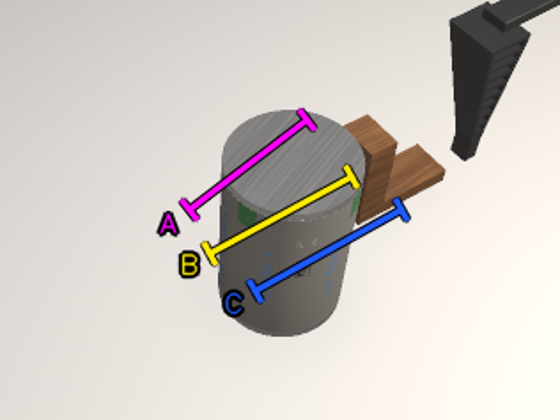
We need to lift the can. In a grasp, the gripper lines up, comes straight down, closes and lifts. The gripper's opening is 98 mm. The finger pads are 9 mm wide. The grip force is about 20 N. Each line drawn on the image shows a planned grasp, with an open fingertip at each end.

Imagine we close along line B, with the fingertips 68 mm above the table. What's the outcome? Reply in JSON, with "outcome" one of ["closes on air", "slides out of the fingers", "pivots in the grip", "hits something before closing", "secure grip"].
{"outcome": "secure grip"}
